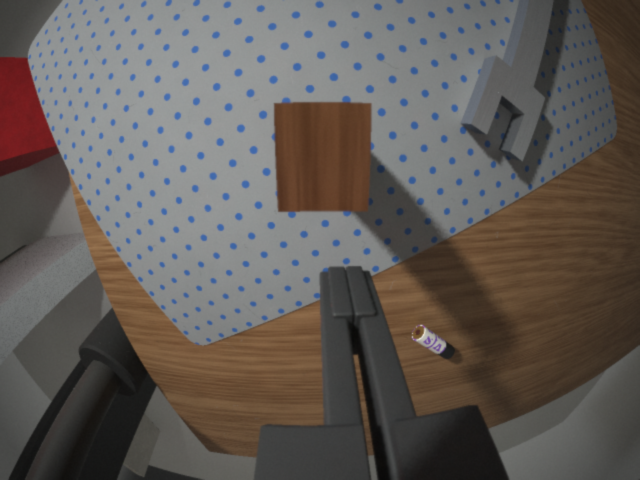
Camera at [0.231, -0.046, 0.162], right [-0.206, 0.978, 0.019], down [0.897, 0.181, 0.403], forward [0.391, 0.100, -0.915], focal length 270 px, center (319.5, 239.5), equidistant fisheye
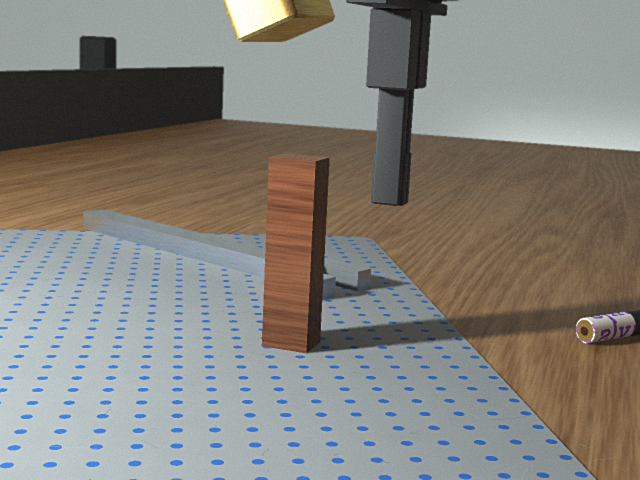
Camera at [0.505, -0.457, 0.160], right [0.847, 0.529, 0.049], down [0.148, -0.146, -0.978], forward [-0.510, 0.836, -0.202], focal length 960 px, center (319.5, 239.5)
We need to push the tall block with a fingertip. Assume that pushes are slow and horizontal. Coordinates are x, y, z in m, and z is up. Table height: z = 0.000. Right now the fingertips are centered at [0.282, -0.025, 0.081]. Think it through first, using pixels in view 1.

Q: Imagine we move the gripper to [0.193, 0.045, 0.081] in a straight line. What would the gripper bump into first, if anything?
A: Path of the gripper's tip: [344, 286] to [559, 113]
Height above the table: 0.081 m to 0.081 m
Nothing is in the way.
Answer: Nothing
